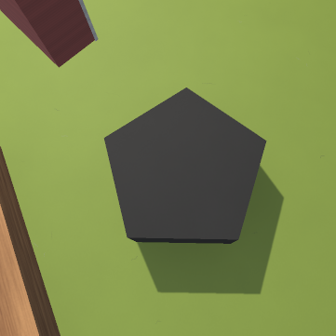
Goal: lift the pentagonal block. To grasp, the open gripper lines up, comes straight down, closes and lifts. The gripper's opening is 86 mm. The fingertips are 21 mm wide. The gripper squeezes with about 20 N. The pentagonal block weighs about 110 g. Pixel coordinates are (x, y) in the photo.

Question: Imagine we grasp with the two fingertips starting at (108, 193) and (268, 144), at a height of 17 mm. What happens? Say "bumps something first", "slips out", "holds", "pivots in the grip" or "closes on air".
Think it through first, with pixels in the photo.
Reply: Way in: clear.
The fingers overlap it by 12 mm from their tips.
Width at the pads: 75 mm
Once gripped, the pads press on it head-on.
Weight: about 110 g
Center of mass: (185, 172), 4 mm horizontally from the middle of where it's gripped
The pads can hold that.
Answer: holds
